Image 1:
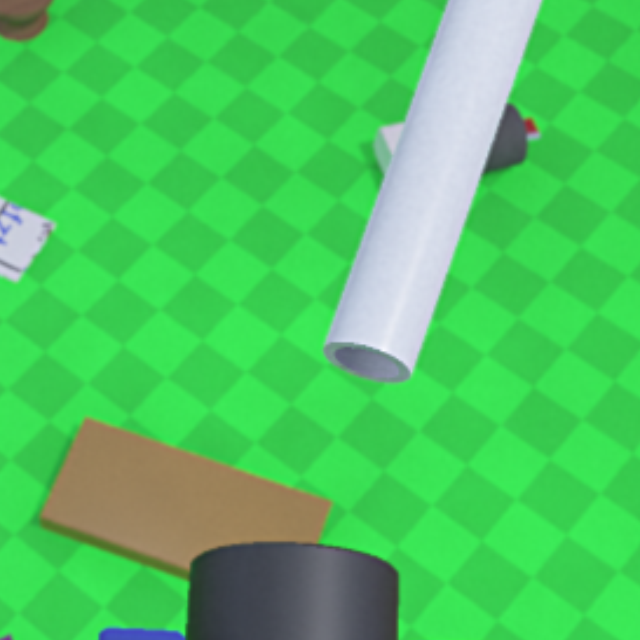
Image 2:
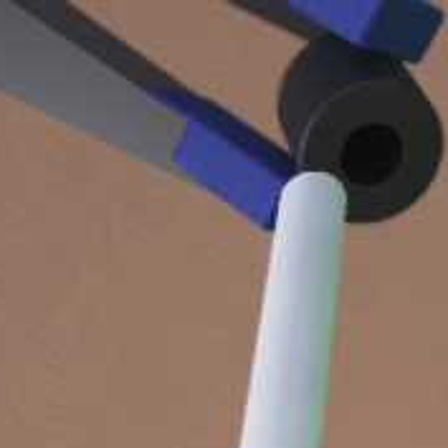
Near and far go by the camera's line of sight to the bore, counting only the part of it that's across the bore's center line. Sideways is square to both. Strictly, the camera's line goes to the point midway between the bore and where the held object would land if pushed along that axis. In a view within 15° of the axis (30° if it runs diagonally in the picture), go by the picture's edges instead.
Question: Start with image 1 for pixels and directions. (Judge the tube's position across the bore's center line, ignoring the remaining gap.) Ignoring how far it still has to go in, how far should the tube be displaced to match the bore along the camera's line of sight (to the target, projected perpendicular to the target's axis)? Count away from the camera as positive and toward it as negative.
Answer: +8.4 mm
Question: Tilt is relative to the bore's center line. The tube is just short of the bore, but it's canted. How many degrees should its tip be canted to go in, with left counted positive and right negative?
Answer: -16°
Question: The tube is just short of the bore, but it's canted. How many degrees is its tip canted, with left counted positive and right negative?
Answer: +16°
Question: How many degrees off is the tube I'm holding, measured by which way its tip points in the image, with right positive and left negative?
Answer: -16°
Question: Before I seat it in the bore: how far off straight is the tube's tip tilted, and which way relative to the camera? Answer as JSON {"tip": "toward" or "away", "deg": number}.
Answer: {"tip": "away", "deg": 2}
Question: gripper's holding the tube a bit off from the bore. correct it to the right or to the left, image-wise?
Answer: to the left
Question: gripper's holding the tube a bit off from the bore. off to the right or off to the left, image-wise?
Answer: to the right
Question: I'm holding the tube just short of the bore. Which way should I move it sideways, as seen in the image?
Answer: Left.
